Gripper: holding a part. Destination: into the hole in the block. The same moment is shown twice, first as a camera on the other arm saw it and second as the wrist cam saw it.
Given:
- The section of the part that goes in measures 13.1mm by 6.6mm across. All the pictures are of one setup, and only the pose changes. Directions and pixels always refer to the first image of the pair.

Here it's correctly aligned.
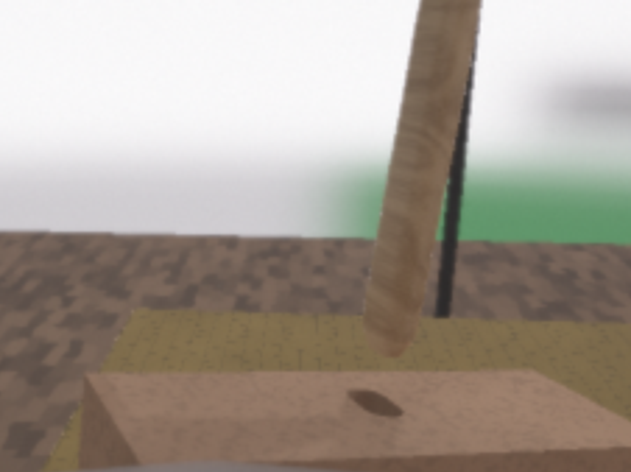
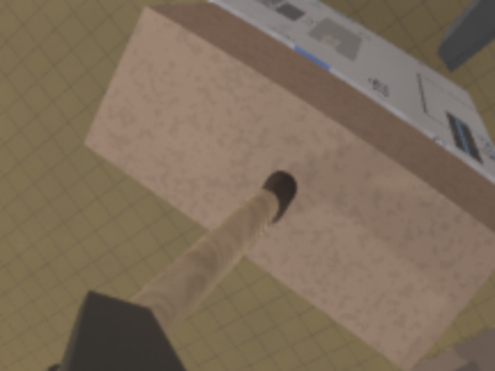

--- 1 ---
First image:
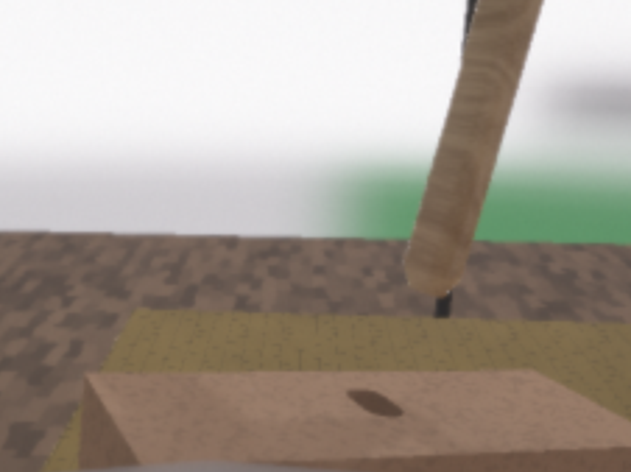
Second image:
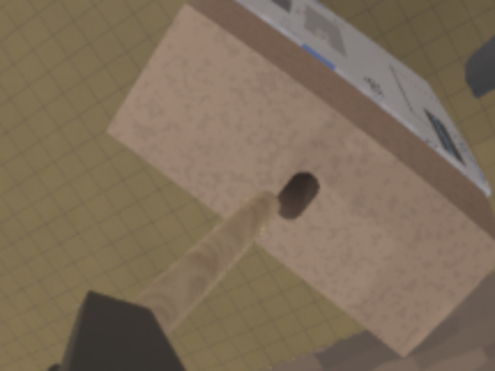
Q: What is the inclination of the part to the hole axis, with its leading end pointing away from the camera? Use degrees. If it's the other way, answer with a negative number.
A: -5.7
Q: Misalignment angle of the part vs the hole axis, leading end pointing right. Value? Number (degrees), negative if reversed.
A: -5.1
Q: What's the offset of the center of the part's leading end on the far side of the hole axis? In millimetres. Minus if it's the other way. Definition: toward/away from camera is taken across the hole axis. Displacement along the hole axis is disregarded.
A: 3

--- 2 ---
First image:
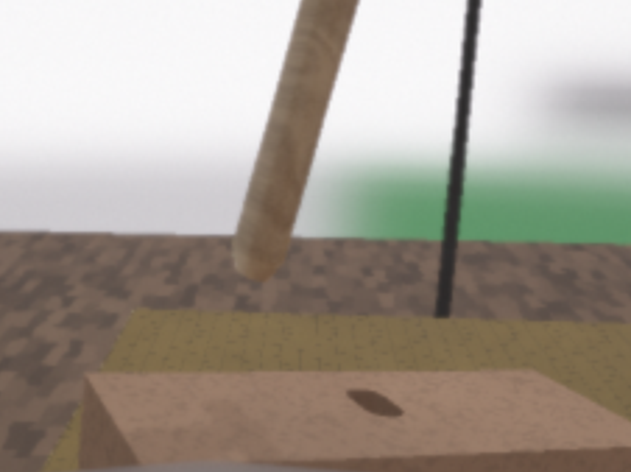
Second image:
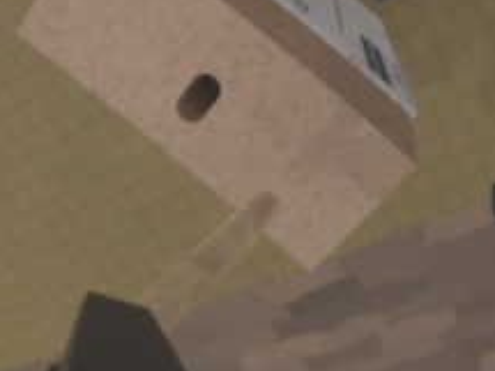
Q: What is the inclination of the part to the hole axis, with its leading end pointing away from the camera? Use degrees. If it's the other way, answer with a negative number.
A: -4.4
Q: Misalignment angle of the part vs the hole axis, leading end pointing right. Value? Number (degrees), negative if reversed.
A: -8.1
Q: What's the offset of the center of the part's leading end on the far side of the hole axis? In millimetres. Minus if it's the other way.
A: -11

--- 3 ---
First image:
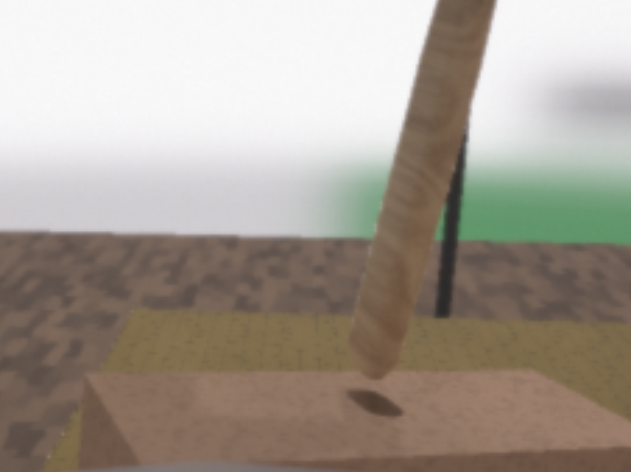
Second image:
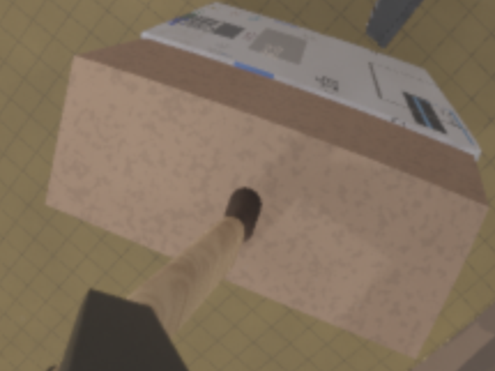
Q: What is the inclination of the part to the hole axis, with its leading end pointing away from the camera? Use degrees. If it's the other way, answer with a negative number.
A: 6.3
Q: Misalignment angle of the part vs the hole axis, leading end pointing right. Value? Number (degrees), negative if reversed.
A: -4.3
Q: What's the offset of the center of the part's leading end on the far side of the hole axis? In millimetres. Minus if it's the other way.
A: 4
